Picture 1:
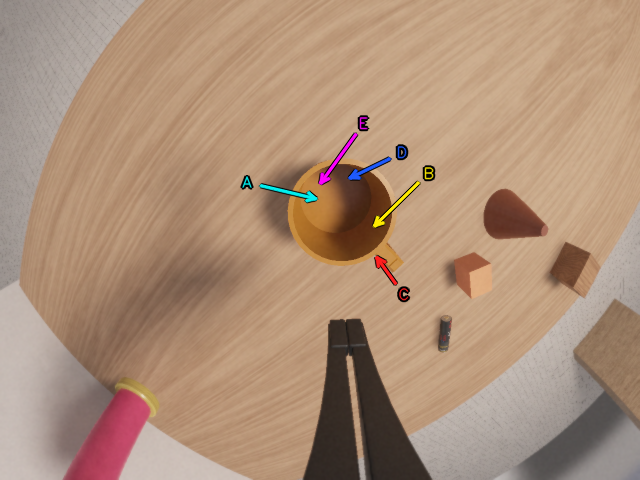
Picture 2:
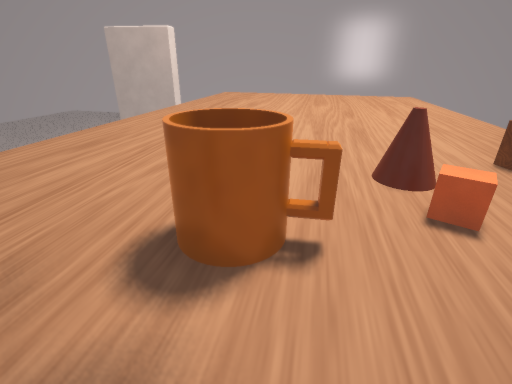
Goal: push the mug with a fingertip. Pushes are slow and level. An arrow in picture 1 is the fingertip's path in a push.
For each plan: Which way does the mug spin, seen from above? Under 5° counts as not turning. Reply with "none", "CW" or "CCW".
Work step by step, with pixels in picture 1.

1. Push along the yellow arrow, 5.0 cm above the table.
Center of mass: (343, 208)
Path: (418, 182) to (374, 225)
Looking along the push, its line passes 2.4 cm left of the center of mass.
Pushing on the left turns it clockwise.
Answer: CW
